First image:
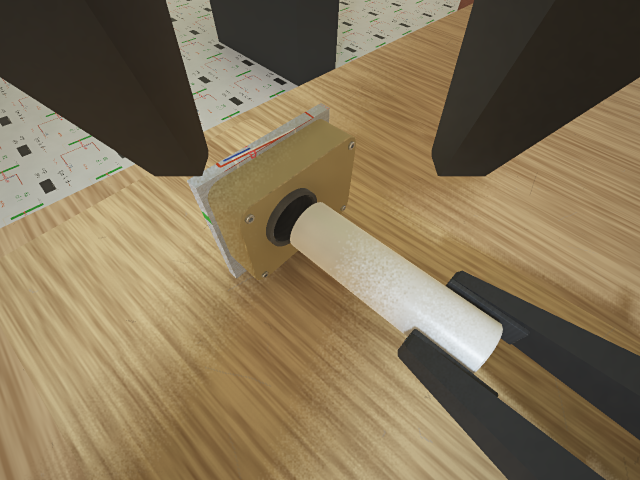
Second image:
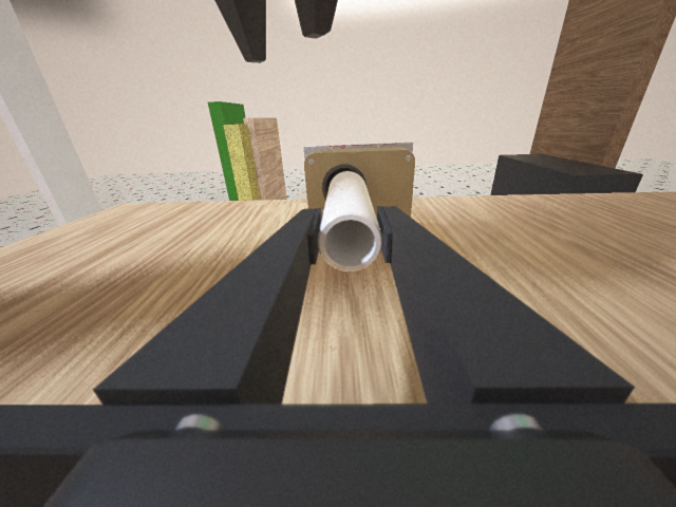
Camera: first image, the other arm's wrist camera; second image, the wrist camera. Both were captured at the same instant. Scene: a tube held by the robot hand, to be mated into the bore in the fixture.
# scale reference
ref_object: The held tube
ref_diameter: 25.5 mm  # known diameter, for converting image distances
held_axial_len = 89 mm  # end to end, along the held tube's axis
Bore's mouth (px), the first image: (295, 220)
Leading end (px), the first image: (308, 225)
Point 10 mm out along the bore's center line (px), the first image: (309, 231)
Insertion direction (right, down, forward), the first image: [-0.74, -0.56, 0.38]
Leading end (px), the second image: (347, 190)
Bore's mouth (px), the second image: (344, 188)
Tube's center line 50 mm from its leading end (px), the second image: (348, 213)
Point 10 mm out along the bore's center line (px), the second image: (344, 191)
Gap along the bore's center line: 0.7 cm
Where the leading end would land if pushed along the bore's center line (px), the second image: (347, 187)
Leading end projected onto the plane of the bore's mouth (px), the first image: (298, 217)
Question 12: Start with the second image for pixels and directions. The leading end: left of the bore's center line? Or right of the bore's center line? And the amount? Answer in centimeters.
Right, 0.2 cm
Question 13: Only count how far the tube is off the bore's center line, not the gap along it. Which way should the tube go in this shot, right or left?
It should go left.
